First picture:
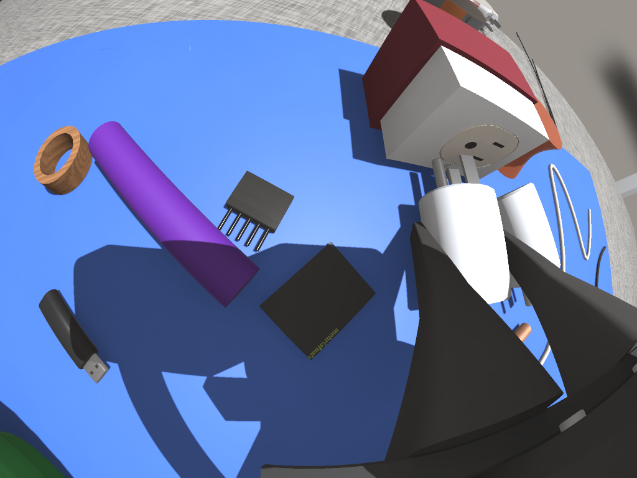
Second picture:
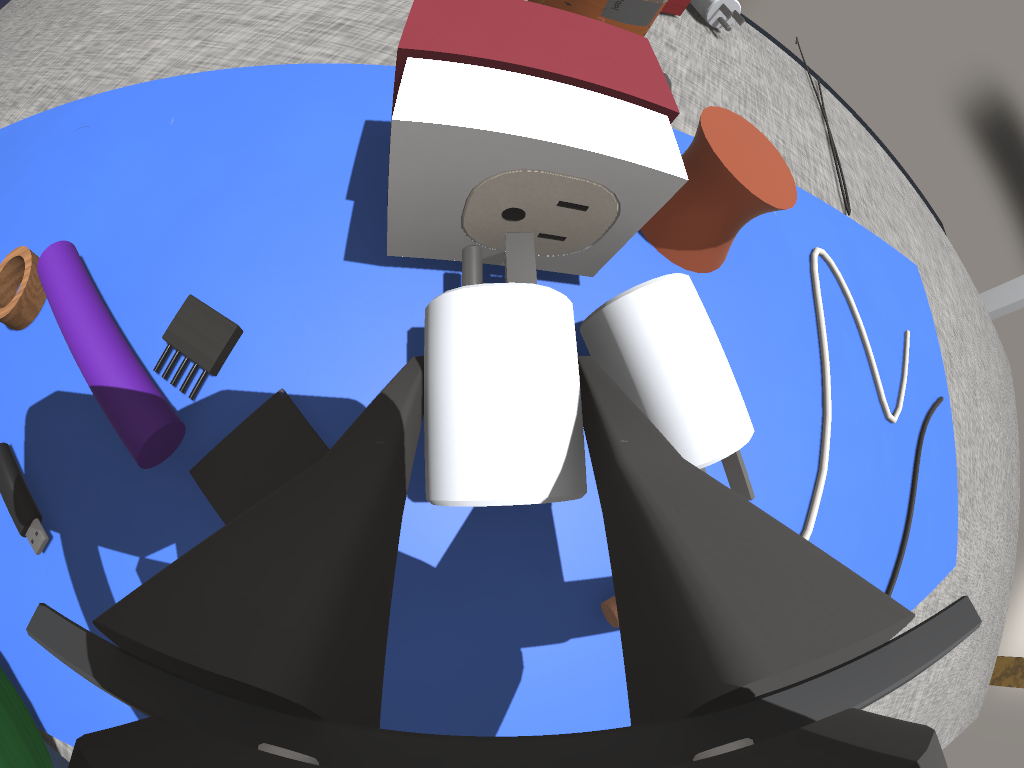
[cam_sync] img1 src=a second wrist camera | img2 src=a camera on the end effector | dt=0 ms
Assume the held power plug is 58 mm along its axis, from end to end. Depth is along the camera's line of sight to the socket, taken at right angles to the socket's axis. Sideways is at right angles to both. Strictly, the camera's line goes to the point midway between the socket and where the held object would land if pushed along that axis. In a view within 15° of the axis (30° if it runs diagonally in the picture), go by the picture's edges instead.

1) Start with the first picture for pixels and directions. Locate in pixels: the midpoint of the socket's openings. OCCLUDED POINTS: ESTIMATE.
(480, 149)

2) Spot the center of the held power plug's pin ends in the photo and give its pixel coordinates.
(448, 161)

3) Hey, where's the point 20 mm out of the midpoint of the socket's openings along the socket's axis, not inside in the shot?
(492, 195)

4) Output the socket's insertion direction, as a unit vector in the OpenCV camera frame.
[-0.02, -0.97, 0.23]

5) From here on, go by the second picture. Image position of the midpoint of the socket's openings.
(539, 218)

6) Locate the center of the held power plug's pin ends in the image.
(496, 248)

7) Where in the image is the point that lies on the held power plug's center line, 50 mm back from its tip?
(505, 462)

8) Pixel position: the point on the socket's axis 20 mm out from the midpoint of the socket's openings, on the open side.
(544, 301)

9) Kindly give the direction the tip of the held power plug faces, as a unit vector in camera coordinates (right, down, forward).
[-0.04, -0.97, 0.22]

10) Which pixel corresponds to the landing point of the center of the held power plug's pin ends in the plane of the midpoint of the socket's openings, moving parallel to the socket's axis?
(496, 246)

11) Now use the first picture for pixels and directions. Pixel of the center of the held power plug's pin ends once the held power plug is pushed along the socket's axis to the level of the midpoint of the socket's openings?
(448, 160)

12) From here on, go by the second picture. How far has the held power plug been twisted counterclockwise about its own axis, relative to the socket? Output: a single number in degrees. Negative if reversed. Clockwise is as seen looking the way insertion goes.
14

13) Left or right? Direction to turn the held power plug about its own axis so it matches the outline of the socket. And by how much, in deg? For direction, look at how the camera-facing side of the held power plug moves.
Right, 14°

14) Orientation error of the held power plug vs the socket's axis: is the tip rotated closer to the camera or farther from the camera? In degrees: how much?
0°

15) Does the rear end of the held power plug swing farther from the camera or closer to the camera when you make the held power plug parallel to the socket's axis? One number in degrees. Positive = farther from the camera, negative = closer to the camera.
0

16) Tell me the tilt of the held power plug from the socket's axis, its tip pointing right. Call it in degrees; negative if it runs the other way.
-1

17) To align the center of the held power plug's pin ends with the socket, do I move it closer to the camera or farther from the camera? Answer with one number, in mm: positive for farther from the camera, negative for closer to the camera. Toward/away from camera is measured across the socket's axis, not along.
-11.2

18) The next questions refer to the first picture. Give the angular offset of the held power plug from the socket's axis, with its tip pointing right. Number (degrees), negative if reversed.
-1
